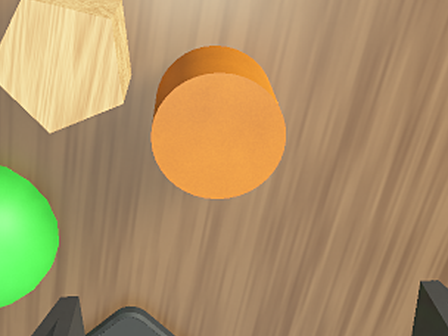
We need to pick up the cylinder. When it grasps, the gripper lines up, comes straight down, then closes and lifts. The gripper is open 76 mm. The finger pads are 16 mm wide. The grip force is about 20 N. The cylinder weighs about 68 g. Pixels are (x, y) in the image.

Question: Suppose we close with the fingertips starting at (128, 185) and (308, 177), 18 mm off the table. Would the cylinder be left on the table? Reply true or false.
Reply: true
